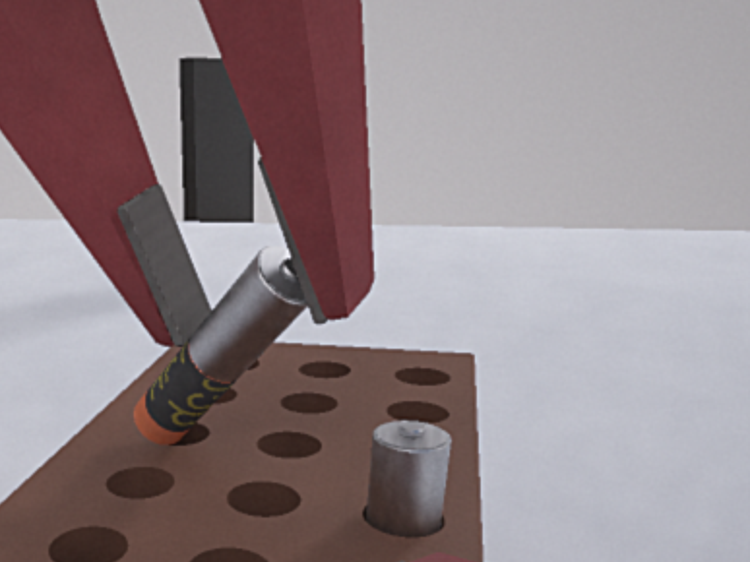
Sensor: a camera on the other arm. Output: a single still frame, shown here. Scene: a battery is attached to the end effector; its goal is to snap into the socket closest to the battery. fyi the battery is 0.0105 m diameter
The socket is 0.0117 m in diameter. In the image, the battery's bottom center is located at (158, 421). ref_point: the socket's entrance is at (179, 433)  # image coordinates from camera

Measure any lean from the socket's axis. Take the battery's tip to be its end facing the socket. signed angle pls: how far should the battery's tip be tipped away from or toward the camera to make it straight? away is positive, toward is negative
-36°

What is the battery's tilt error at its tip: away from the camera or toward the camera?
The tip is off by 36° away from the camera.

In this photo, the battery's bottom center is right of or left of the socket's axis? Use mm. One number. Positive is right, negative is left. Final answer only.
-4

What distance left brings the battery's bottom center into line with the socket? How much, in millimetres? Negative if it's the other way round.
-4

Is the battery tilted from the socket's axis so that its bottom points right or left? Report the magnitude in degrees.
left, 27°

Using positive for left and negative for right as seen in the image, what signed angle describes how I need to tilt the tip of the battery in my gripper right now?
-27°

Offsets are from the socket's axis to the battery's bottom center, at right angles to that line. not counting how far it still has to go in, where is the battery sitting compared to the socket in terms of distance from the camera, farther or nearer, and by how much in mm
nearer, 2 mm

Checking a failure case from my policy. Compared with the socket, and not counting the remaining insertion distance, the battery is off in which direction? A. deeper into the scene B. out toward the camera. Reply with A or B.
B
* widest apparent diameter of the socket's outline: 61 px
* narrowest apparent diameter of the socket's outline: 25 px
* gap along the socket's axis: 3 mm
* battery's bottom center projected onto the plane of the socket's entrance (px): (159, 437)
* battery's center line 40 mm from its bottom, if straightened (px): (148, 200)
